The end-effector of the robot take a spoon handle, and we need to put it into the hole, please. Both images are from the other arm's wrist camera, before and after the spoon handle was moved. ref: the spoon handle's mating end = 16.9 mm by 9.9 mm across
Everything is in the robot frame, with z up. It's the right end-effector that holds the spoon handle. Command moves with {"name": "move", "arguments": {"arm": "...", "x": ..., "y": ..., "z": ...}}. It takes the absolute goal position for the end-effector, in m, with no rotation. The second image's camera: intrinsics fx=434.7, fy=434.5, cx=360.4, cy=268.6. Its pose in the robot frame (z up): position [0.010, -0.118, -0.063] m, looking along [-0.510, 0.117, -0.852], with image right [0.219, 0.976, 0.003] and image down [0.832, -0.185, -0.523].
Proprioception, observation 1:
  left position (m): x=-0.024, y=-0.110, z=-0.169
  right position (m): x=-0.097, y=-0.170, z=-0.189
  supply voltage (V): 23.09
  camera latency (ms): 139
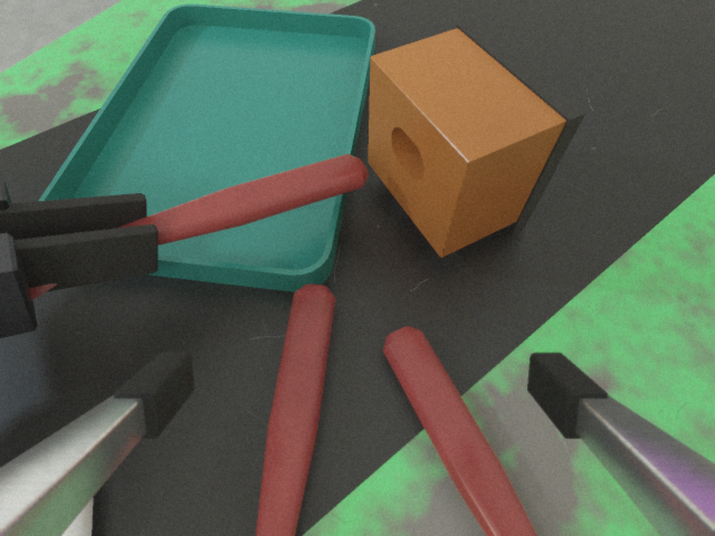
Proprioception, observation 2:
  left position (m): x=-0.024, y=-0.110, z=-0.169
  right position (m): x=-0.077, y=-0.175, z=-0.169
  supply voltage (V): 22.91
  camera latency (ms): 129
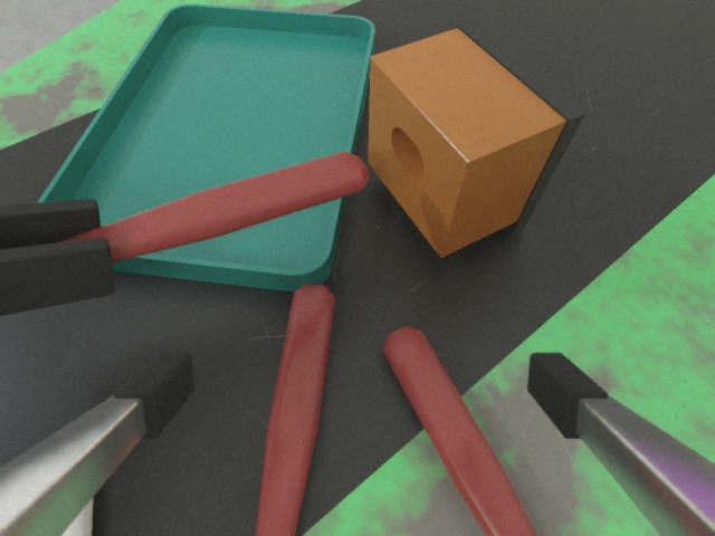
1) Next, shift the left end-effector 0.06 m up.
{"name": "move", "arguments": {"arm": "left", "x": -0.024, "y": -0.110, "z": -0.109}}

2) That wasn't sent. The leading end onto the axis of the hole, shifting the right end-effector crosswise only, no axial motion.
{"name": "move", "arguments": {"arm": "right", "x": -0.080, "y": -0.176, "z": -0.174}}
